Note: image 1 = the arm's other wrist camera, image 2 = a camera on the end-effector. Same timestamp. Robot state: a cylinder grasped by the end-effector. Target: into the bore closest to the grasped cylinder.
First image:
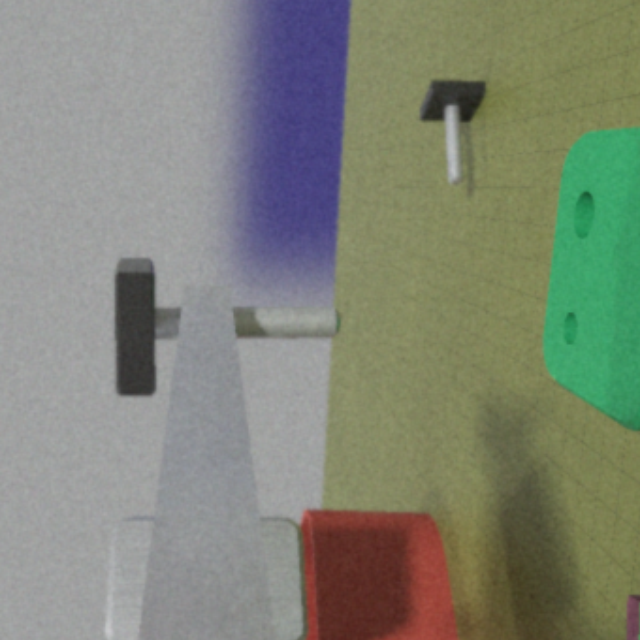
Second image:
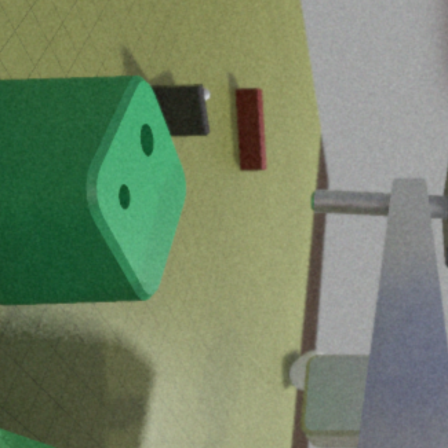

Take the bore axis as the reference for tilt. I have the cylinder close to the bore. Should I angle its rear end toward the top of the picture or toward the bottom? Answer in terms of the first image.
Top
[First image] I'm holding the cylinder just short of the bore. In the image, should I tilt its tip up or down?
Down
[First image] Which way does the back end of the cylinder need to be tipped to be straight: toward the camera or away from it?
The back end needs to be tipped away from the camera.
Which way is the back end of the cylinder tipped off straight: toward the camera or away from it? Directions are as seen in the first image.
The back end is tipped toward the camera.
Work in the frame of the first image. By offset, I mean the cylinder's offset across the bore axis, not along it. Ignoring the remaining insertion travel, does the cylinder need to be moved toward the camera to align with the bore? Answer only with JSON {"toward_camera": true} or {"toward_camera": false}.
{"toward_camera": false}
